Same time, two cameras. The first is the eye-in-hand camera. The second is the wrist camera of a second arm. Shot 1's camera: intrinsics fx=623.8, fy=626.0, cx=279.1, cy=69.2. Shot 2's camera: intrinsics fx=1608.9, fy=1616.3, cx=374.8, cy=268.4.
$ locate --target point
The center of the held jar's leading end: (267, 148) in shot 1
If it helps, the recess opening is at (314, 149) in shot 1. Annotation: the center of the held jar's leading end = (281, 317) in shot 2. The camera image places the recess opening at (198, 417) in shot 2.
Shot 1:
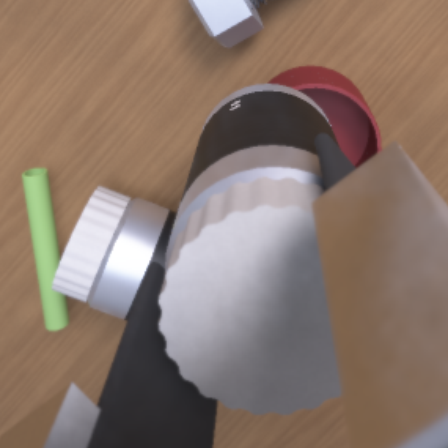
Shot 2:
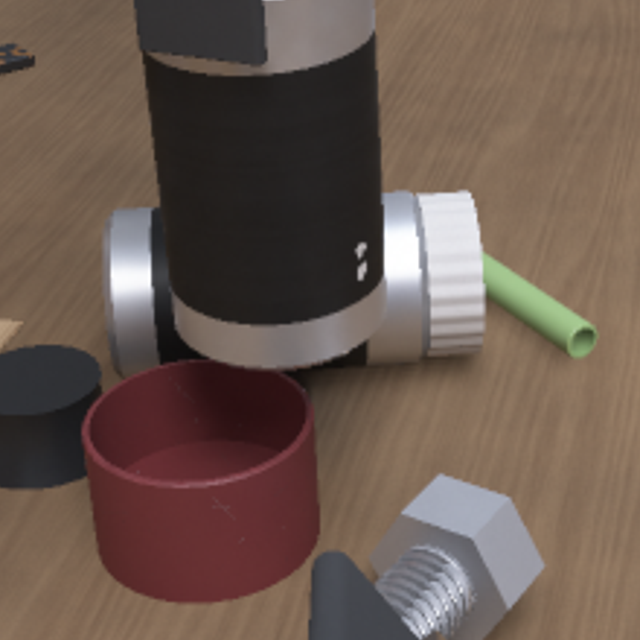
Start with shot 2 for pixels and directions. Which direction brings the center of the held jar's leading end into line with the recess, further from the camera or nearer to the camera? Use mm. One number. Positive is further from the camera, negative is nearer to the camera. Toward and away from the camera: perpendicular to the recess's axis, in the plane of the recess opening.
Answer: 2.2

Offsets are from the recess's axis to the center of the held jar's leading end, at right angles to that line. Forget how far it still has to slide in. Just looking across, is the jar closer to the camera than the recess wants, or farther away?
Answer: closer

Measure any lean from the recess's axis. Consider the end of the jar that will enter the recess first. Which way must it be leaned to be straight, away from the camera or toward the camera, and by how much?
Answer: Toward the camera, 2°

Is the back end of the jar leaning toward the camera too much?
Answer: Yes
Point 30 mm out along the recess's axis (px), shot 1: (321, 186)
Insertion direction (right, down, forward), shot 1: [-0.01, -0.22, 0.97]
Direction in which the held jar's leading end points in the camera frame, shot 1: [-0.04, -0.20, 0.98]
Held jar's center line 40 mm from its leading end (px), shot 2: (265, 119)
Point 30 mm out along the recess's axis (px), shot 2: (184, 278)
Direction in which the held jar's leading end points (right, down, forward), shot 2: [0.04, 0.87, 0.50]
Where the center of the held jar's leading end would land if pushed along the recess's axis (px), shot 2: (288, 415)
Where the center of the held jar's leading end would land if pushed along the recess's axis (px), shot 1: (267, 125)
